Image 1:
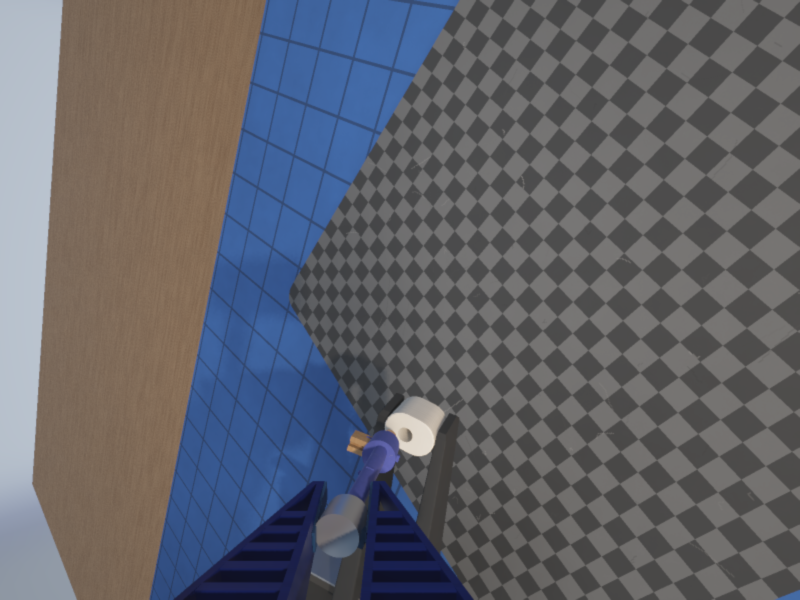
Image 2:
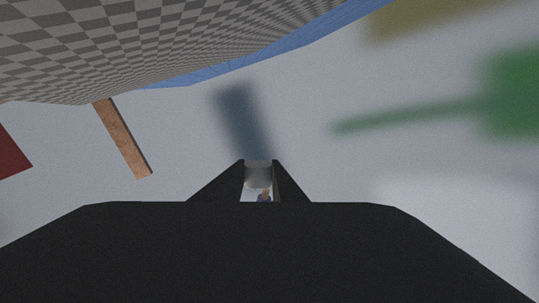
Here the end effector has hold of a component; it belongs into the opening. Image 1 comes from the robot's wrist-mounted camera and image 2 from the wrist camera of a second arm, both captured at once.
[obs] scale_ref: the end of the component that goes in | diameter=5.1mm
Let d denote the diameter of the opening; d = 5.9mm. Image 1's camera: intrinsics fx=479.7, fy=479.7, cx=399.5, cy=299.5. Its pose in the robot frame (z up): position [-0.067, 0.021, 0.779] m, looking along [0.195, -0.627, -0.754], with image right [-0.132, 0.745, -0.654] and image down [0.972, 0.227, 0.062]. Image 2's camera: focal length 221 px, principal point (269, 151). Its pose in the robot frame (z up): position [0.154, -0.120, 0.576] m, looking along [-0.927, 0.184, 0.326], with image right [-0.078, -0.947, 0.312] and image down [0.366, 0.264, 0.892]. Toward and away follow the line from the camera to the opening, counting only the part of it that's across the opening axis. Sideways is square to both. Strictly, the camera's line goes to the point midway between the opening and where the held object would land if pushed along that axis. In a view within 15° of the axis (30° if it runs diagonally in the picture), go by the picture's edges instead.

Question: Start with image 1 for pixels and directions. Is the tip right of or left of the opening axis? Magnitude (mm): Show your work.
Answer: Tip at (389, 436), opening at (405, 434)
Gap along the axis ≈ 3.2 mm
Pushed straight in, it lands at (393, 432)
Its miss has a component of 11.2 px left
Scale that way ≈ 2.74 px/mm
Offset = 11.2 / 2.74 = 4.1 mm
Answer: 4.1 mm left
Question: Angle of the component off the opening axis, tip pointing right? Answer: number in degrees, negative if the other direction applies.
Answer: -6
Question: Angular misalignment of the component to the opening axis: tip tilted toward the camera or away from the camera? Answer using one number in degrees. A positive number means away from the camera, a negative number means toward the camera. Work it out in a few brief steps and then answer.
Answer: If it were straight, the component would be seen about 36° from end-on
It's seen about 26° from end-on
Its tail end leans 36 - 26 = 10° toward the camera, so its tip points away from the camera
Answer: +10
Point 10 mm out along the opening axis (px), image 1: (394, 447)
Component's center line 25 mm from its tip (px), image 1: (372, 467)
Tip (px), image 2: (266, 189)
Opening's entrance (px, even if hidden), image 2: (259, 185)
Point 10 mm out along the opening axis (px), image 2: (259, 197)
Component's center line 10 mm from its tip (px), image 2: (263, 200)
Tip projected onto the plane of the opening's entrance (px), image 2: (266, 185)
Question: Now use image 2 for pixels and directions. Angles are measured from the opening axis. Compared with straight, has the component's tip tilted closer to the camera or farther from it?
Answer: Closer to the camera.
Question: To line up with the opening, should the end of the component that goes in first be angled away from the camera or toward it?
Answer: away
